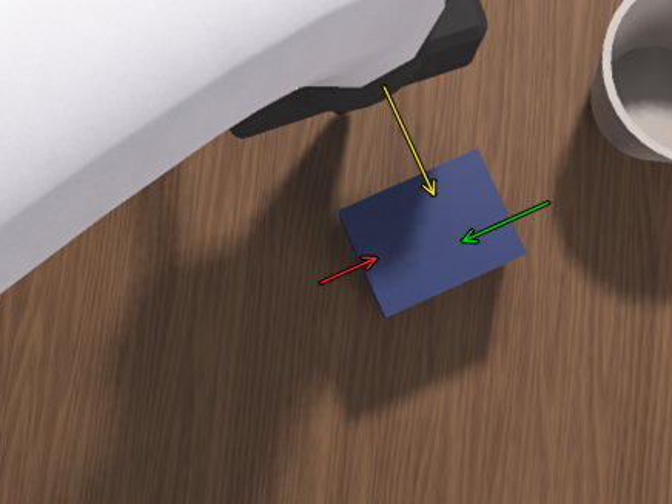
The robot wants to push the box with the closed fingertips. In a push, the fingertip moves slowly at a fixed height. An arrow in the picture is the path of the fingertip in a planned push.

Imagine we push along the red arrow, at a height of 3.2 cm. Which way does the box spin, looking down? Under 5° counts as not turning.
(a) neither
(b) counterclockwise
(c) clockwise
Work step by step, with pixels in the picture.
The push goes from (320, 283) to (375, 258).
In the picture, it goes mostly right.
The center of mass is at (427, 236).
The push's line passes through the center of mass.
Pushing right, through the center of mass, slides it with almost no turn.
Answer: a
